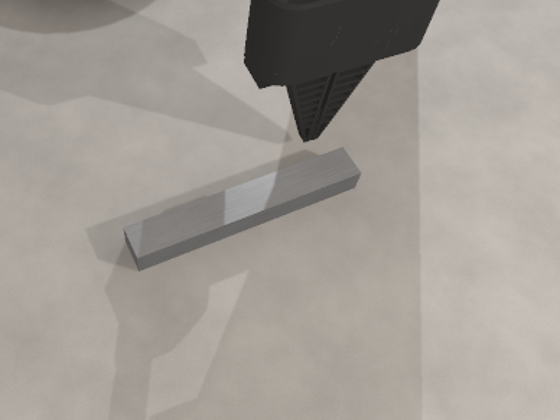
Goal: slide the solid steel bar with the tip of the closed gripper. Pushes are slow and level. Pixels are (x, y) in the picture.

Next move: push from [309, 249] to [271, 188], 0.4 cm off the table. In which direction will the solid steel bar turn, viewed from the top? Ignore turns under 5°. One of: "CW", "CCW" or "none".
CCW
